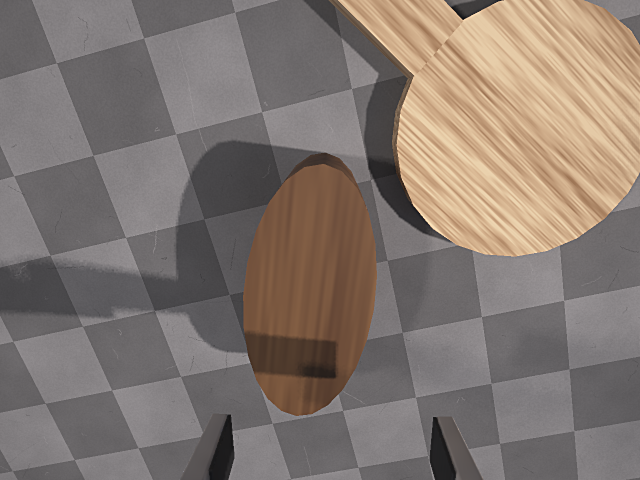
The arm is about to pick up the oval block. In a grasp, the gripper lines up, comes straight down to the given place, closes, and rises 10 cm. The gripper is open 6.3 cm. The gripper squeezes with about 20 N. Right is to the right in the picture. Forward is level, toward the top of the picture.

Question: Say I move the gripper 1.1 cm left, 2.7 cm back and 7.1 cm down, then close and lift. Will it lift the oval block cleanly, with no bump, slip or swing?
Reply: No
